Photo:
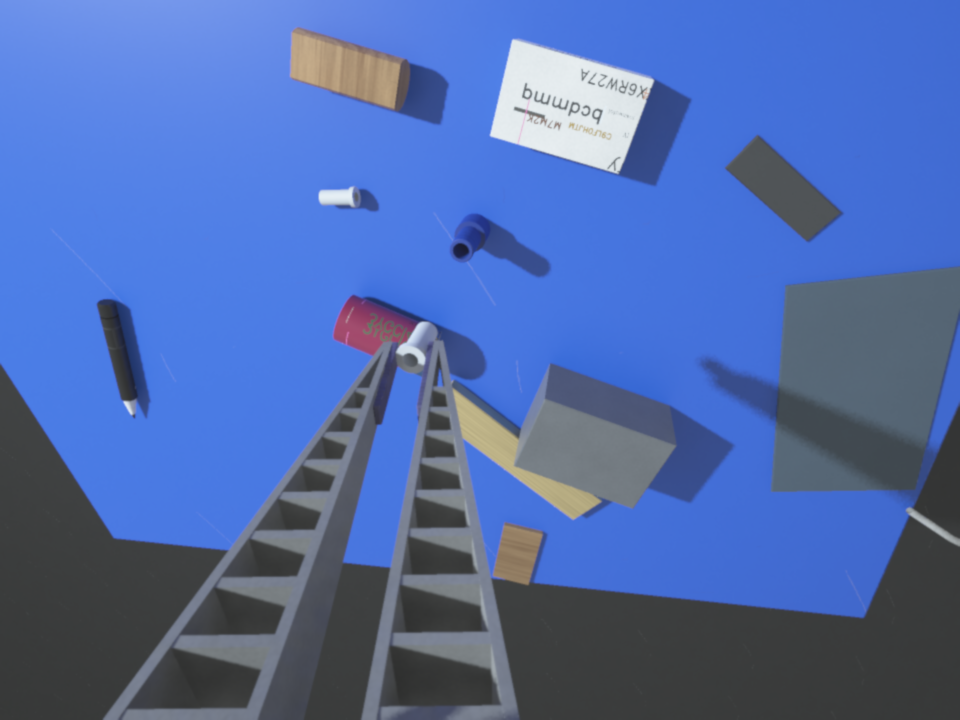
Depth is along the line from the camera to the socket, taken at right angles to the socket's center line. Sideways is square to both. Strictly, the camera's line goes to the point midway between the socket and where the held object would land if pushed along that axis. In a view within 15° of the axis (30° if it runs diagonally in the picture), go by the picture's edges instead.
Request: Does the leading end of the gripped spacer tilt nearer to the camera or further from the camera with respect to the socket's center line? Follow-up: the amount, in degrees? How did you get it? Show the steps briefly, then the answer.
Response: If it were straight, the gripped spacer would be seen about 33° from end-on
It's seen about 33° from end-on
Its tail end leans 33 - 33 = 0°
Answer: 0°
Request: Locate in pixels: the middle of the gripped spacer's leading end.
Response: [426, 331]
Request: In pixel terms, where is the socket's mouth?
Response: [461, 251]
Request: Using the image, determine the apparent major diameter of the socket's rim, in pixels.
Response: 17 px
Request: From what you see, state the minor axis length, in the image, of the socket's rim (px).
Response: 16 px
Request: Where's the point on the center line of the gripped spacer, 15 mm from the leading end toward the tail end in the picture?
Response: [412, 355]
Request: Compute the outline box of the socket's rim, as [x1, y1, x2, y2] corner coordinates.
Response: [452, 242, 469, 259]
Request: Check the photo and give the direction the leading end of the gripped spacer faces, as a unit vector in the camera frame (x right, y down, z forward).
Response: [0.19, -0.52, 0.83]
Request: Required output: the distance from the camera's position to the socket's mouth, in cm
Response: 23.4 cm
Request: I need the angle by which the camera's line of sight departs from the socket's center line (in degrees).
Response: 24°
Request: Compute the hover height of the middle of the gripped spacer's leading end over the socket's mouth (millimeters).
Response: 70.6 mm
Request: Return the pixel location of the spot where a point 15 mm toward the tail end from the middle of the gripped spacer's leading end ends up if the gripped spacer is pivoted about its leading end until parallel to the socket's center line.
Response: [412, 355]
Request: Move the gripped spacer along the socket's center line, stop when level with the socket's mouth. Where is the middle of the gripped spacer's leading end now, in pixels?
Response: [471, 252]
